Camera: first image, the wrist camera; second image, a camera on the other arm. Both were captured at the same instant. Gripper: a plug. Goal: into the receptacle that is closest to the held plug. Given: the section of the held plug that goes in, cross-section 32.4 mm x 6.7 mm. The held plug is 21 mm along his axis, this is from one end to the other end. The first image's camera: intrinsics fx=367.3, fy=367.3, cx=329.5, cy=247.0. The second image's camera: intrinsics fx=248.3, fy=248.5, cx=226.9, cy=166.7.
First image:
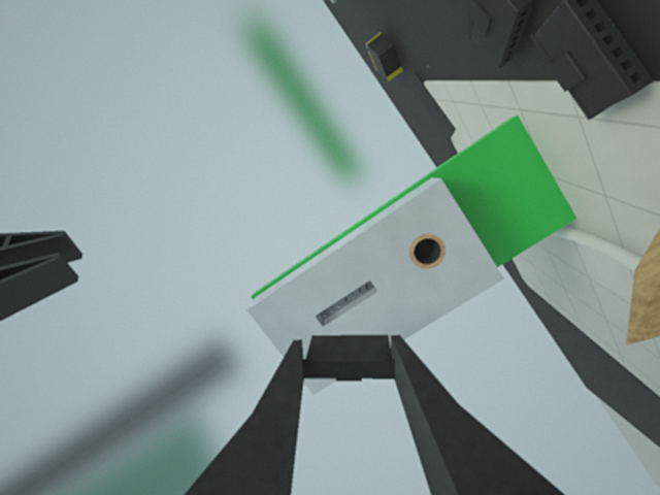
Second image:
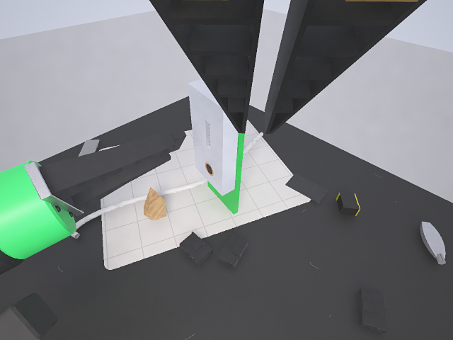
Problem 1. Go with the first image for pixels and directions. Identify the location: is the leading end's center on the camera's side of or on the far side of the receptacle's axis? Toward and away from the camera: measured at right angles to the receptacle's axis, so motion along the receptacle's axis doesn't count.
Far side

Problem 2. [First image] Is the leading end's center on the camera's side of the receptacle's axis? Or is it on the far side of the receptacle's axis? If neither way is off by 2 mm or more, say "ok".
Far side

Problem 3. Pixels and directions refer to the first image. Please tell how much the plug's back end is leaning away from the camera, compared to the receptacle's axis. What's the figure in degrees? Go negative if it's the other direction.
2

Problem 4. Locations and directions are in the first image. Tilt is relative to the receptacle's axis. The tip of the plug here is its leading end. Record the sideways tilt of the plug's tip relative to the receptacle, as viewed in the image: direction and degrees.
Right, 3°

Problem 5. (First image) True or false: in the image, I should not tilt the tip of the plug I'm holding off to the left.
False

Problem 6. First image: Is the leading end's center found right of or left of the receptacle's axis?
Right

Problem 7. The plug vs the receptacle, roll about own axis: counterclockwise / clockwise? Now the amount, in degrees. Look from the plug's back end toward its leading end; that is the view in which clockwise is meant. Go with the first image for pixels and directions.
Clockwise, 32°

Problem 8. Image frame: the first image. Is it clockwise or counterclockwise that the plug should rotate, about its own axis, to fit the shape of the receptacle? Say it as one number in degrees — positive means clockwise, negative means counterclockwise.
-32
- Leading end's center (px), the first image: (350, 341)
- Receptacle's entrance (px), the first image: (346, 303)
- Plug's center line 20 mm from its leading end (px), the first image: (348, 368)
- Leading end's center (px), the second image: (181, 139)
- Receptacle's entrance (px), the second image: (207, 135)
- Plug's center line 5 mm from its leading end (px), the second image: (176, 141)
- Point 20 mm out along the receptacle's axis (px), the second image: (190, 143)
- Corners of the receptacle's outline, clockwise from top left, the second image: (205, 120), (209, 123), (210, 150), (206, 146)
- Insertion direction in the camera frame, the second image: [0.80, -0.40, 0.44]
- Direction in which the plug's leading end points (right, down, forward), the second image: [0.80, -0.36, 0.48]
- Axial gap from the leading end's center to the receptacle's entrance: 26 mm
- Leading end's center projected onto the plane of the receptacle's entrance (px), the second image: (204, 130)
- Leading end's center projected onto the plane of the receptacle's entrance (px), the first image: (349, 316)
